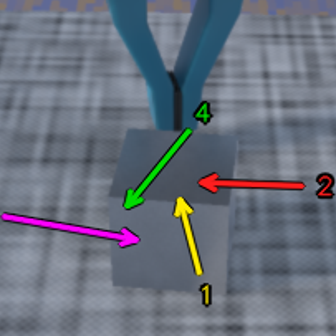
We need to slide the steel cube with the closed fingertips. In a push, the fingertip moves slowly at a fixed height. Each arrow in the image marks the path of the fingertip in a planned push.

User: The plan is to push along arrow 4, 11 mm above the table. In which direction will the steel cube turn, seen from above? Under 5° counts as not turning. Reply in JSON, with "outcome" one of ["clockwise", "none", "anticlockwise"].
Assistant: {"outcome": "anticlockwise"}
